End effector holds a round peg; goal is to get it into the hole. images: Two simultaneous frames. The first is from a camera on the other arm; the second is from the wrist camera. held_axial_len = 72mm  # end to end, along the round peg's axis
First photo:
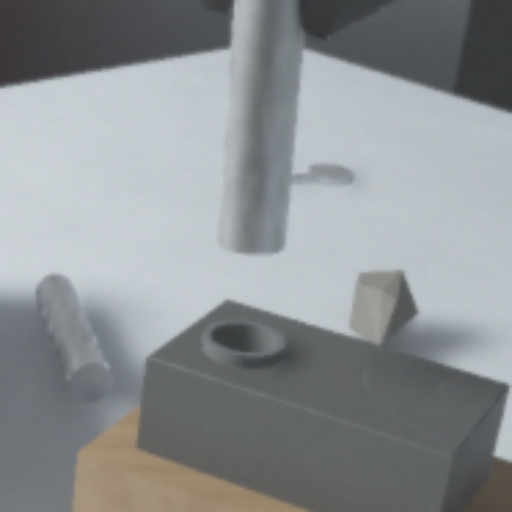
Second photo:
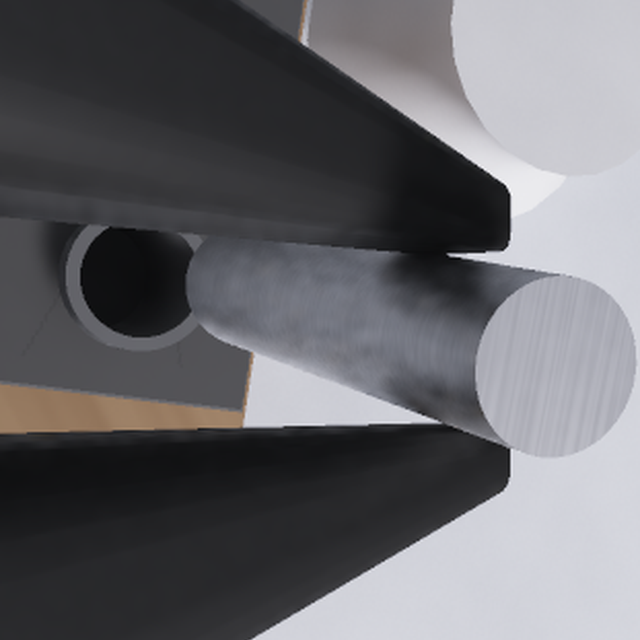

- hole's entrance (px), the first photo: (244, 337)
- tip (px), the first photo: (251, 244)
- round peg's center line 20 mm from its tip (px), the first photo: (259, 150)
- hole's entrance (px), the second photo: (142, 278)
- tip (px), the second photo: (248, 284)
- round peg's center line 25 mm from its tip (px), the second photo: (331, 306)
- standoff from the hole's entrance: 23.6 mm
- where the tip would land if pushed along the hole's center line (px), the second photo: (177, 280)
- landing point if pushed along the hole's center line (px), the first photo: (237, 345)
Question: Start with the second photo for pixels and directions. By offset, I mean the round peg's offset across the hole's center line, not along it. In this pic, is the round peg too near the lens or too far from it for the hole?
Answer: Too far
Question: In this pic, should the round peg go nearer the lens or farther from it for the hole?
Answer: Nearer
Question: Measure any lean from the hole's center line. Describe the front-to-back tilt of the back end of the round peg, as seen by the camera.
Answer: Leaning toward the camera
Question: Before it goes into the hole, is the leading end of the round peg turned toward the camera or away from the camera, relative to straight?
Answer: away
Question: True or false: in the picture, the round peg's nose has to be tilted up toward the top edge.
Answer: False
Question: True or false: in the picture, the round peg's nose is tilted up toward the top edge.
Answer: True
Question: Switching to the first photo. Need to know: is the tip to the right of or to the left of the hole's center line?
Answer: left
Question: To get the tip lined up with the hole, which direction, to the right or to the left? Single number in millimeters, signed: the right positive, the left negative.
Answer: 1.2
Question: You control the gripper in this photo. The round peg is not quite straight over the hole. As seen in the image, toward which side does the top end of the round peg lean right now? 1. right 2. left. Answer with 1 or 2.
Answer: 2
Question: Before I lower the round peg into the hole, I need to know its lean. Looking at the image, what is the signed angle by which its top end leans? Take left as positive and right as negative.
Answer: 3°
